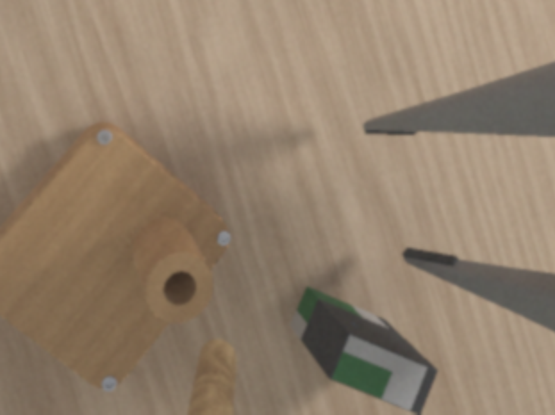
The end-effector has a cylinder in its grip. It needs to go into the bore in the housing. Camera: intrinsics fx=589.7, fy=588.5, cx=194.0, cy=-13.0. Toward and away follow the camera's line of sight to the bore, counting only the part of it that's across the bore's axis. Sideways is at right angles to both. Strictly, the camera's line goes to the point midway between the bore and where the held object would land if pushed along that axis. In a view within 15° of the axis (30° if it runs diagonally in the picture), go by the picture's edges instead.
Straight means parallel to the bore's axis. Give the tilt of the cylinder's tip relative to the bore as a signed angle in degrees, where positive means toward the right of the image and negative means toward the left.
+14°
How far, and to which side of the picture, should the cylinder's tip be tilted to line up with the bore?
14° to the left
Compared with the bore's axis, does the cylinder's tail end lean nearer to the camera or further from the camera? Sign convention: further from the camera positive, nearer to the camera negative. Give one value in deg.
-15
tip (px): (217, 359)
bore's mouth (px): (180, 288)
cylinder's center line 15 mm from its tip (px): (214, 385)
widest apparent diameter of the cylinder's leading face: 41 px
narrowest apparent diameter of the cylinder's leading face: 37 px
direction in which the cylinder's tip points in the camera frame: [0.10, 0.16, 0.98]
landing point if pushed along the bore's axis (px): (184, 286)
